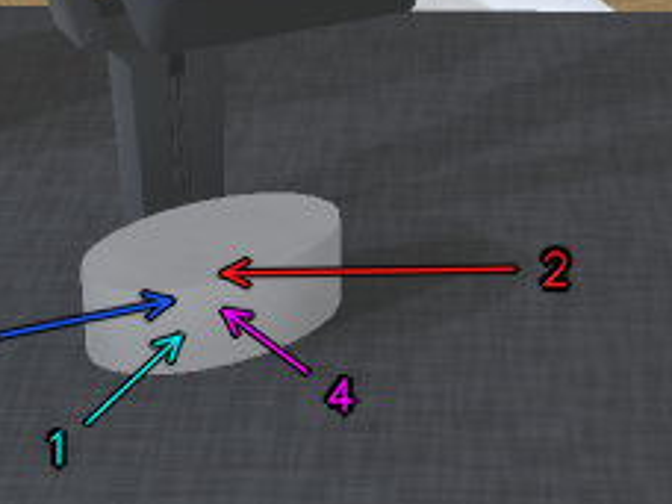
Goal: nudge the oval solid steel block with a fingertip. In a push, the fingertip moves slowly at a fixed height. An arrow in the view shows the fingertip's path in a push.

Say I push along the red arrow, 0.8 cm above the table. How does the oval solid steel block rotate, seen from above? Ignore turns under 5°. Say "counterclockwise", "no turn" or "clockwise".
counterclockwise
